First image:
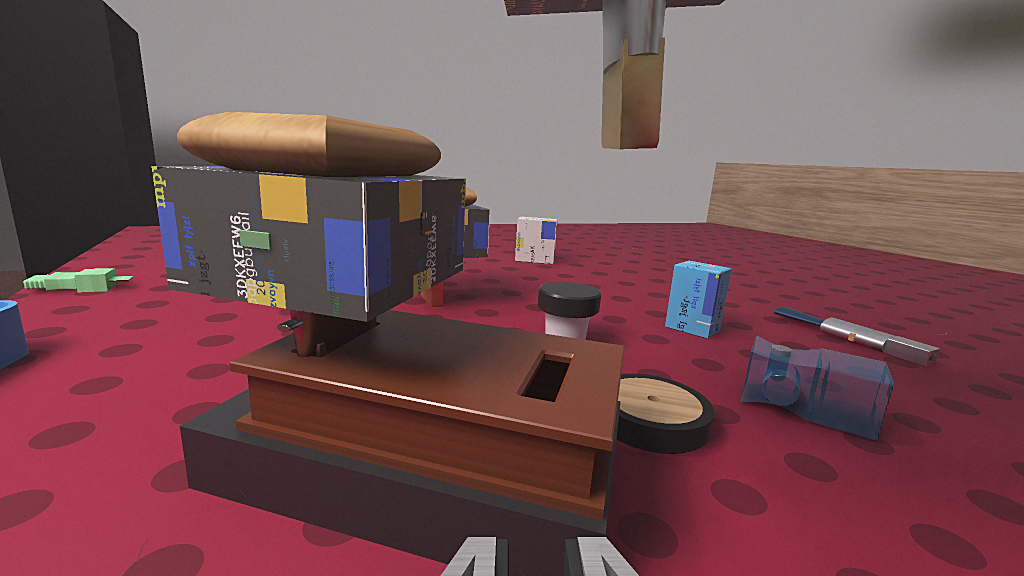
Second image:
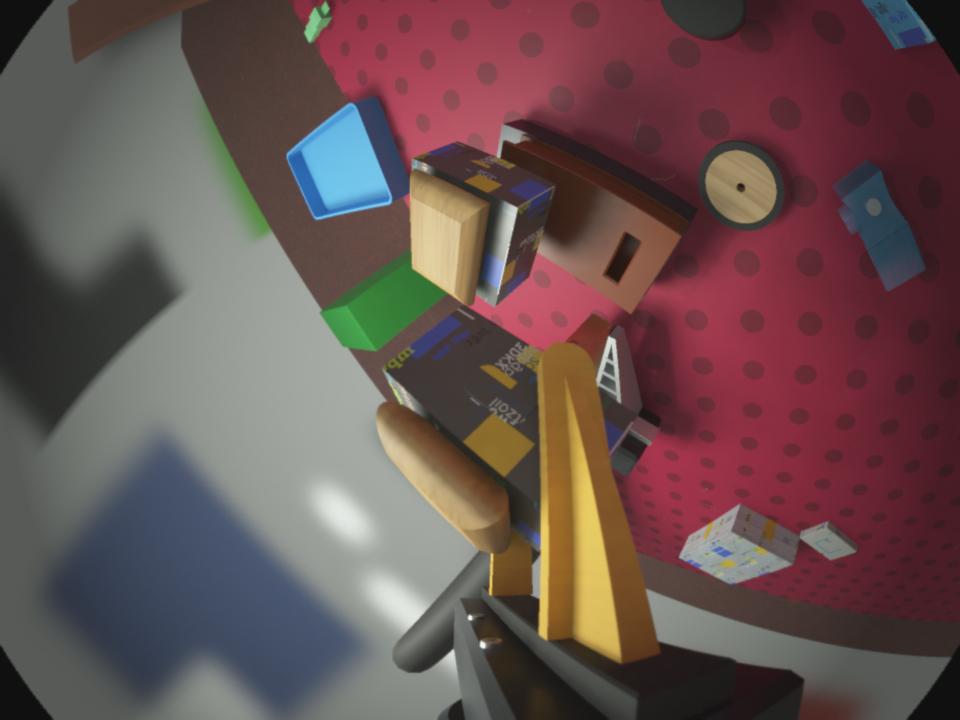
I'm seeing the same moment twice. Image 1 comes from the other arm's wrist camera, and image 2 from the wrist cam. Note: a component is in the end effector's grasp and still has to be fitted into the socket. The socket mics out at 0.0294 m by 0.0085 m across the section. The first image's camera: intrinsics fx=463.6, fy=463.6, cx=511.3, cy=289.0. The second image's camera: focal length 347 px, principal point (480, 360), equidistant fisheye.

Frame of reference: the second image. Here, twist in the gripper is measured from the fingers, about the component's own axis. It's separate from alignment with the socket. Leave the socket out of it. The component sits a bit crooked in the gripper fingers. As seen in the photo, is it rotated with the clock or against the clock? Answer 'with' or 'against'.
against
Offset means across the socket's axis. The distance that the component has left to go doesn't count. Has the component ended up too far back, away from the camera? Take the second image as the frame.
No
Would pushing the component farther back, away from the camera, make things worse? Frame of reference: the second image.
No
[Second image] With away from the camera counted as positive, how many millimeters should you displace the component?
3.3 mm
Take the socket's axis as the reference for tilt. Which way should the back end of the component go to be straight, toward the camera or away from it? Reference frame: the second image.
Toward the camera, by 3.9°.
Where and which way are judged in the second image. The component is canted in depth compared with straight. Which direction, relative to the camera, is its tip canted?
Toward the camera
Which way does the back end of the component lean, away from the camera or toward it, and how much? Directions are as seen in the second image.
Away from the camera, 3.9 degrees.
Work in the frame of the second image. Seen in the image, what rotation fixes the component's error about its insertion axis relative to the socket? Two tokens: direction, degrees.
clockwise 12.9
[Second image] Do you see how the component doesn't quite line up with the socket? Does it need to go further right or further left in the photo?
It needs to go further left.
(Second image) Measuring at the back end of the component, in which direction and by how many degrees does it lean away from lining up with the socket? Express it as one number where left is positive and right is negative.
+4.2°
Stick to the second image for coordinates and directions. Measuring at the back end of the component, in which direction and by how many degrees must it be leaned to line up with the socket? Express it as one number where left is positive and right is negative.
-4.2°
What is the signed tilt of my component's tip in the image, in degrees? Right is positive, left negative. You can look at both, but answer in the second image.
4.2°
